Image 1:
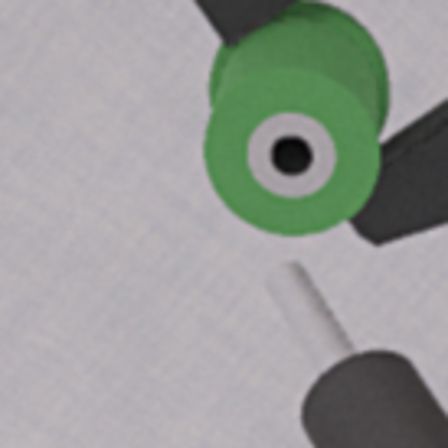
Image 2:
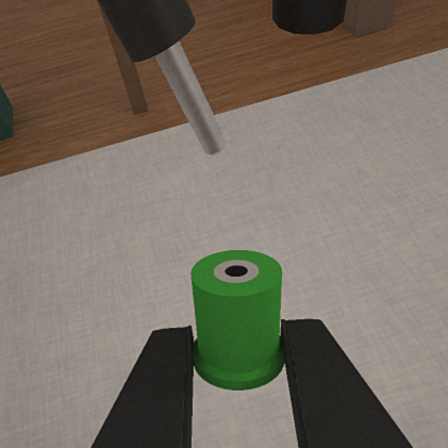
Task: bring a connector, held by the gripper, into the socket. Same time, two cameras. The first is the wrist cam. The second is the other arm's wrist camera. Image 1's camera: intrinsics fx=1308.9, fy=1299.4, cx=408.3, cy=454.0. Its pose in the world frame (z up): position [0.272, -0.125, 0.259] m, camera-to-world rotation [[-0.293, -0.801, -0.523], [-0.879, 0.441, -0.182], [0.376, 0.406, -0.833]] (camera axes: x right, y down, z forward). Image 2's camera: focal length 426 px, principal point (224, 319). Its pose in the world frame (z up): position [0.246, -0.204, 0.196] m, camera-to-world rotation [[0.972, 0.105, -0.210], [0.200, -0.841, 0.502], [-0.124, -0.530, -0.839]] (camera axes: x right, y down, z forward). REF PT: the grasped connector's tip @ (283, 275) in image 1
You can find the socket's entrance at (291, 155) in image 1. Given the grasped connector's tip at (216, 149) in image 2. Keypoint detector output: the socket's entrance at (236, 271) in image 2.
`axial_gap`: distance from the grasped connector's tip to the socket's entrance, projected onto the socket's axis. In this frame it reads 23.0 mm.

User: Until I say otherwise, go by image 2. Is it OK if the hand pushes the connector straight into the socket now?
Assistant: Not yet. Tilt the connector's back end 22 degrees to the right and 14 degrees further from the camera, pivoting on its leading end. Shift the connector 2.7 mm to the right and 1.3 mm nearer to the camera. Then push it straight in.
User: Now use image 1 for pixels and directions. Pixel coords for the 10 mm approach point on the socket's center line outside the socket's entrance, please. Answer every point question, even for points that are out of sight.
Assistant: (286, 191)
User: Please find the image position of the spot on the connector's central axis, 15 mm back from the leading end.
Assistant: (346, 377)
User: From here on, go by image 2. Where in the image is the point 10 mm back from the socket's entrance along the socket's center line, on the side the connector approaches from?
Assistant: (234, 224)
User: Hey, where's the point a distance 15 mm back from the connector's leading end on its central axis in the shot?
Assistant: (173, 61)
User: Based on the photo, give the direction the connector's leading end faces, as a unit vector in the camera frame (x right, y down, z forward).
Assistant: [0.41, 0.57, 0.71]
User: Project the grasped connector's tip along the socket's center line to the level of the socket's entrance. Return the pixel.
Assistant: (222, 268)
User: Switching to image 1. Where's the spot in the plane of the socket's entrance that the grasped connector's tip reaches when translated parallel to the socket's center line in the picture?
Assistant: (295, 182)
